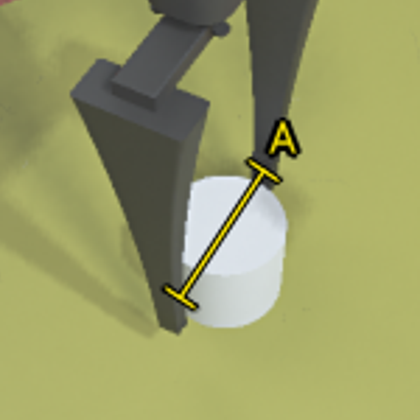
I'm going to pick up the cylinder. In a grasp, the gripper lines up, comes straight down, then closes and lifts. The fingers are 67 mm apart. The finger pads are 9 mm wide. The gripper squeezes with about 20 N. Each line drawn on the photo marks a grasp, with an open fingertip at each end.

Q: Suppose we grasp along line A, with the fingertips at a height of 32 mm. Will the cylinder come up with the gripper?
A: Yes.
